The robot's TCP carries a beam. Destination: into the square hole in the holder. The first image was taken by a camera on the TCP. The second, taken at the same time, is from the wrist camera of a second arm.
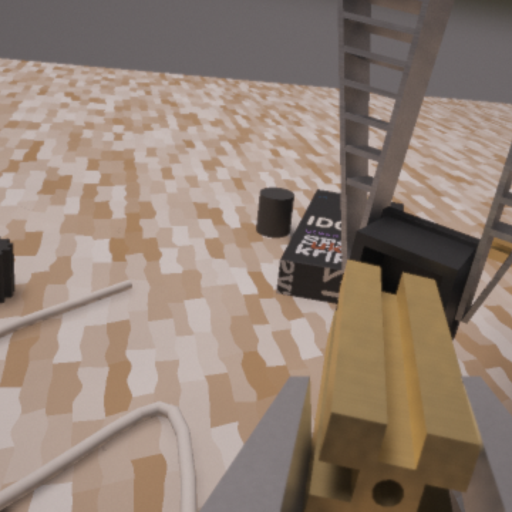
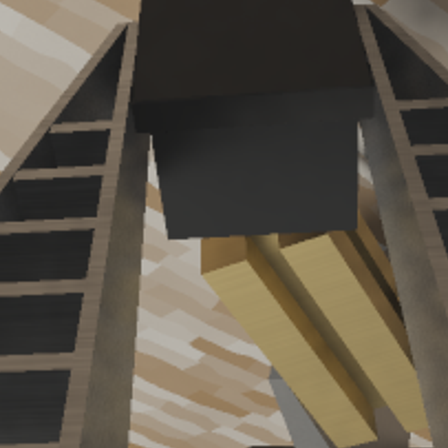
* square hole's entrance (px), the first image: (391, 299)
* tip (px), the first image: (380, 310)
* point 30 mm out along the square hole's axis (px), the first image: (338, 350)
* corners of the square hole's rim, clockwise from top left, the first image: (364, 245), (443, 276), (419, 354), (343, 320)
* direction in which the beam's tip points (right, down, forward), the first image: [0.00, -0.21, 0.98]
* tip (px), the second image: (259, 202)
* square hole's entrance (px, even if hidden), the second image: (256, 167)
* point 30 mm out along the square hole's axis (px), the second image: (266, 296)
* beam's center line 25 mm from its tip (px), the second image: (323, 296)
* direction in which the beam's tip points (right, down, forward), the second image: [-0.48, -0.73, -0.49]
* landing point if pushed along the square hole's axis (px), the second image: (256, 167)
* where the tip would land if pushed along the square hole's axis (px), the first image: (391, 299)

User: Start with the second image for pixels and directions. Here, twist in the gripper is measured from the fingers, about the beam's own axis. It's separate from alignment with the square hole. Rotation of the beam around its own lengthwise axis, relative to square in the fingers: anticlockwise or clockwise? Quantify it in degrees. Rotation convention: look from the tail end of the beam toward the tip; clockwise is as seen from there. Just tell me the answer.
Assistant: 14.1° clockwise

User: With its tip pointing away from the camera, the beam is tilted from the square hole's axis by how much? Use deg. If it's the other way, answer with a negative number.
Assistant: 0.0

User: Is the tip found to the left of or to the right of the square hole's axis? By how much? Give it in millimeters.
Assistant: 0 mm

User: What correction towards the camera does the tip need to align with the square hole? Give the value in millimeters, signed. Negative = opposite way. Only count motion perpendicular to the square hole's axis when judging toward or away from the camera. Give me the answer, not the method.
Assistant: 0

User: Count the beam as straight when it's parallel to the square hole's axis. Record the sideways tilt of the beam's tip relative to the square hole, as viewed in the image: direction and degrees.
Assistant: Left, 22.4°

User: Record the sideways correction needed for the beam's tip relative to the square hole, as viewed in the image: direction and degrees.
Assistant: Right, 22.4°

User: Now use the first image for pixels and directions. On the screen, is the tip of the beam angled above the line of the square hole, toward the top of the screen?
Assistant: Yes

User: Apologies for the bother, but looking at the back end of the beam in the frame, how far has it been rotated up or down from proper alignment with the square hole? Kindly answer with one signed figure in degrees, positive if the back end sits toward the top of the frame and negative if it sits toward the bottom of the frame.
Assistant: -5.9°
